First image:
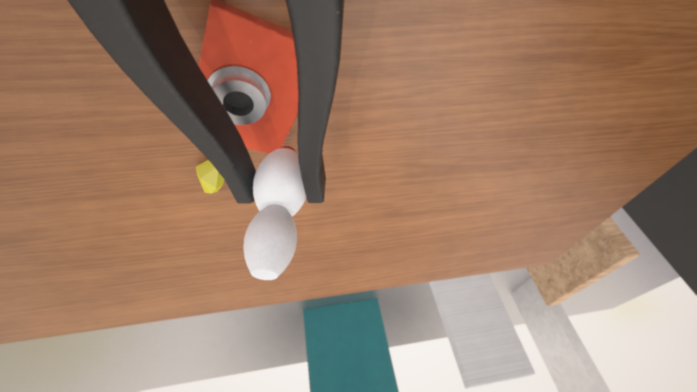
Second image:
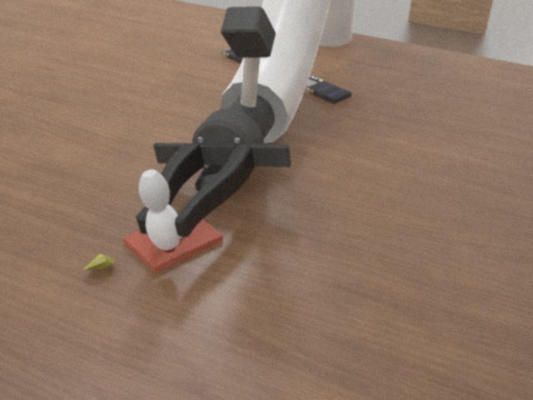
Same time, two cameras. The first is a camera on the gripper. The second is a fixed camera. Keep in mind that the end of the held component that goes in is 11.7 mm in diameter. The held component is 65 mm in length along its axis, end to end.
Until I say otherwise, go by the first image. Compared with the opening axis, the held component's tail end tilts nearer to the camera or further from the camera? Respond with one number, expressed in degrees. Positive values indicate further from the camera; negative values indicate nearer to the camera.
+2

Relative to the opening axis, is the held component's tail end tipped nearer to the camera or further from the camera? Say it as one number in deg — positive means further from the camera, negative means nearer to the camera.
+2

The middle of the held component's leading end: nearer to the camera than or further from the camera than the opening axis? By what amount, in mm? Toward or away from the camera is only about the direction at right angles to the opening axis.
26 mm further

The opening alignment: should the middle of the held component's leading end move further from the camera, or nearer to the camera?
Nearer

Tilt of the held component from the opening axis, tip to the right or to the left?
Right

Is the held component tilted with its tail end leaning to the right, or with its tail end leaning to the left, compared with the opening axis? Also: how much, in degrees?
11 degrees left
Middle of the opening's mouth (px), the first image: [238, 104]
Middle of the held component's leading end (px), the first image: [287, 151]
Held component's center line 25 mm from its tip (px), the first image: [280, 190]
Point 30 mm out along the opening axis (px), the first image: [235, 154]
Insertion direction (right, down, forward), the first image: [-0.17, -0.78, 0.60]
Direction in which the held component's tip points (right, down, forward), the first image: [0.02, -0.80, 0.60]
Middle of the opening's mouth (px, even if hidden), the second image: [169, 224]
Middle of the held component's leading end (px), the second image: [170, 250]
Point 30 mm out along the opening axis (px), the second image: [167, 191]
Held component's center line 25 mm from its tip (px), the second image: [162, 221]
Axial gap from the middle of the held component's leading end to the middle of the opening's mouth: 1 mm
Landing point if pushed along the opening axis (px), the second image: [170, 251]
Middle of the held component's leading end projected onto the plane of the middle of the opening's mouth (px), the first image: [287, 150]

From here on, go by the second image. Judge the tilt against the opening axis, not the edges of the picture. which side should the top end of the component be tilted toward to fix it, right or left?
right

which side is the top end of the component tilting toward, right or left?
left

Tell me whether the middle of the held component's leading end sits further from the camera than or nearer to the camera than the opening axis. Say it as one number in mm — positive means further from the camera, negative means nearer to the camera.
-34

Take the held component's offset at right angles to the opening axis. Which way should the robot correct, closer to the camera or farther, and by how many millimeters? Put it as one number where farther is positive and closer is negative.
+34 mm
